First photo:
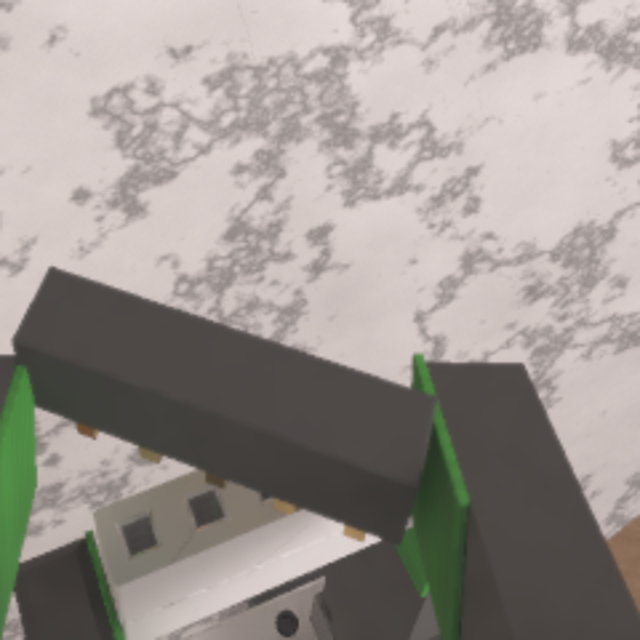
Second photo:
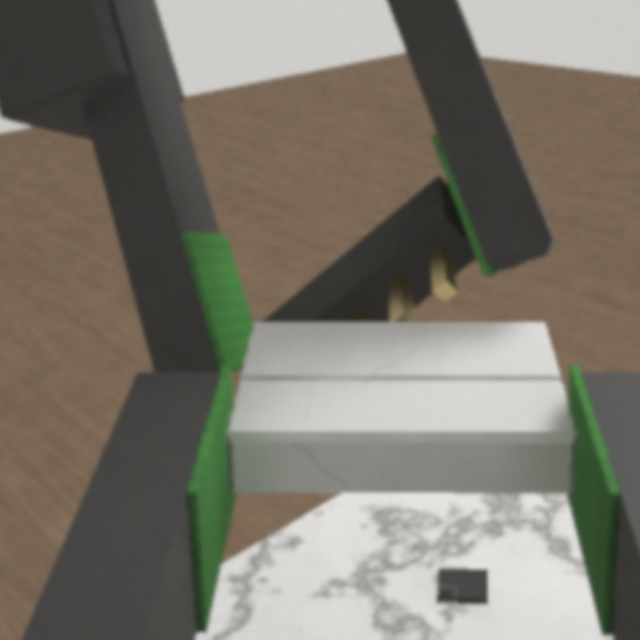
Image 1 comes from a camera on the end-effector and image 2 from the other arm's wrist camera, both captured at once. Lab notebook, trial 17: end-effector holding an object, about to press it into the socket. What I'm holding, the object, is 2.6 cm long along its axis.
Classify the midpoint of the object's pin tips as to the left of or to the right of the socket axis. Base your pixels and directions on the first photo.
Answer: Left

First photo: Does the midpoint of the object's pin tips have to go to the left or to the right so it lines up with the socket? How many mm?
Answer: 6.0 mm right

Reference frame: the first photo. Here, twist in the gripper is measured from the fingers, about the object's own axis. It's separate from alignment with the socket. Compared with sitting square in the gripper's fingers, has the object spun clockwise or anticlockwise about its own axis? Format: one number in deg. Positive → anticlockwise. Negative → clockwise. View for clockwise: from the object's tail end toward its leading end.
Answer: -19.2

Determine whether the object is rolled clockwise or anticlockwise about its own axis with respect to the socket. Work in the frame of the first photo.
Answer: Clockwise

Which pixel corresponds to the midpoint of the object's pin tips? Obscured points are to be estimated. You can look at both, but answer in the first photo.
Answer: (218, 475)

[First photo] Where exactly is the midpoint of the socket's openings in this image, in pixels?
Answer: (270, 480)

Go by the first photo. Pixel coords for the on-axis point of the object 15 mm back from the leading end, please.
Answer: (218, 417)

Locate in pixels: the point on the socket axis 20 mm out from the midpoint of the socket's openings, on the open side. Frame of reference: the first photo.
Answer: (278, 401)

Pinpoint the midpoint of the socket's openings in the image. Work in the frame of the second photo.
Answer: (399, 348)

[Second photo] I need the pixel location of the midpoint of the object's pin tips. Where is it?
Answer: (359, 359)

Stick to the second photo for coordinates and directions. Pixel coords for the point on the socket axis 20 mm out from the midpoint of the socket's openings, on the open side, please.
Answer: (397, 277)

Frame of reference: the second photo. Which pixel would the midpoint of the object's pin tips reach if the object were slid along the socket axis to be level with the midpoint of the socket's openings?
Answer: (359, 363)

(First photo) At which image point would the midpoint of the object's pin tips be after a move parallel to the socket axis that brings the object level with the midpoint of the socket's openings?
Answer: (218, 478)

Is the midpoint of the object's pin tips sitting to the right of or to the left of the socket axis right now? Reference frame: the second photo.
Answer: Left

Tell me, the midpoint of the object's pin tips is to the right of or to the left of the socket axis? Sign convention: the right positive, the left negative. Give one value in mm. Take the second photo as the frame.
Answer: -5.5
